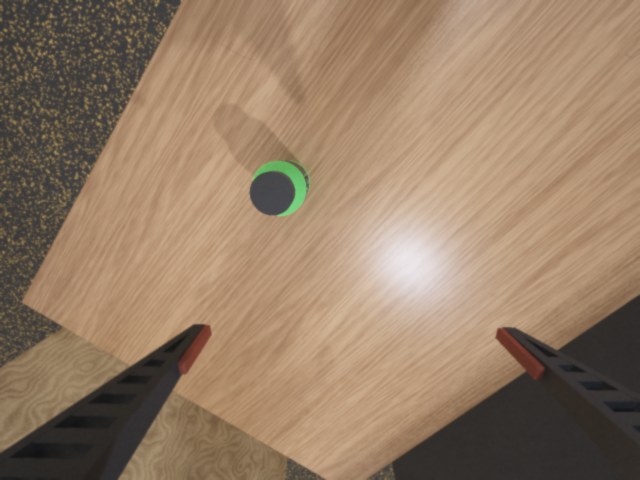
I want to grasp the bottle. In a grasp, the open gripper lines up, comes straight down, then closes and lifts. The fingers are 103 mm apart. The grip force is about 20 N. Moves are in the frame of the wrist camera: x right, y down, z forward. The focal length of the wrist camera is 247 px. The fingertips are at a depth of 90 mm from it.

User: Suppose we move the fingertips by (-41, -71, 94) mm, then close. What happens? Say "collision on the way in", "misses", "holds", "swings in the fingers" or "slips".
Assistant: holds
